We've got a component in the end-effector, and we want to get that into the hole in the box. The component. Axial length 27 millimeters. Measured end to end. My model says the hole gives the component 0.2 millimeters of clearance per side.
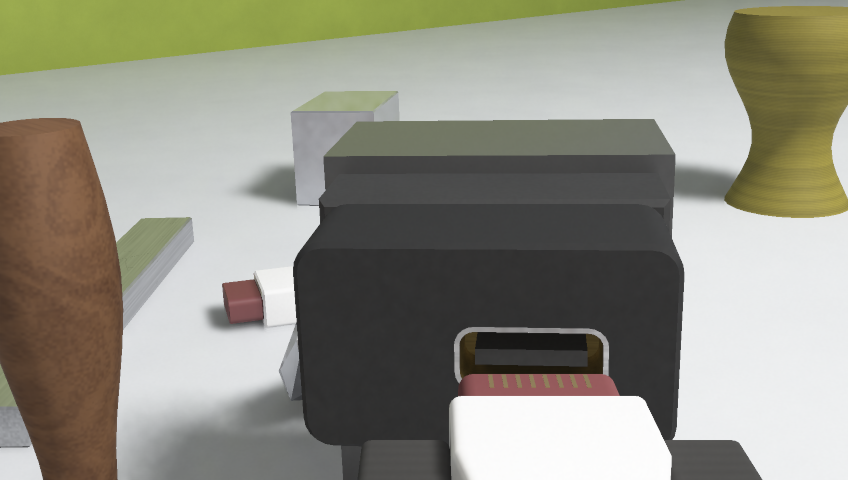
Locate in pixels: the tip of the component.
(535, 401)
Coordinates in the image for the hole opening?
(530, 360)
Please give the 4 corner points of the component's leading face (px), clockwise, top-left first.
(458, 372), (615, 372), (612, 430), (457, 430)
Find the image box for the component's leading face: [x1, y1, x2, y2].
[457, 372, 615, 430]
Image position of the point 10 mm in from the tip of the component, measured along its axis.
(546, 443)
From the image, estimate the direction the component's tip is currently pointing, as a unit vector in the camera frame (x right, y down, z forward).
[0.00, -0.29, 0.96]
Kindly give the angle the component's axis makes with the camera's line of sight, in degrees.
27
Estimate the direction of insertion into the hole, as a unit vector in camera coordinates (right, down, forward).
[0.11, -0.30, 0.95]
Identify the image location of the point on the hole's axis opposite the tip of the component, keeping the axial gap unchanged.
(529, 405)
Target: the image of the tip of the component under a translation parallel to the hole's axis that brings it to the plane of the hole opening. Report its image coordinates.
(536, 356)
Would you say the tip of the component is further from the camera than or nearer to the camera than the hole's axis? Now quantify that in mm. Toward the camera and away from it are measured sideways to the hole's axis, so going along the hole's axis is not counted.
0.5 mm nearer
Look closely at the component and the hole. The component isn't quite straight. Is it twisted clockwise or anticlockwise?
clockwise
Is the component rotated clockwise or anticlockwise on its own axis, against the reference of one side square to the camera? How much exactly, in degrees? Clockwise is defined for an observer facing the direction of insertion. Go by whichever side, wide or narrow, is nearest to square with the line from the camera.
14° clockwise
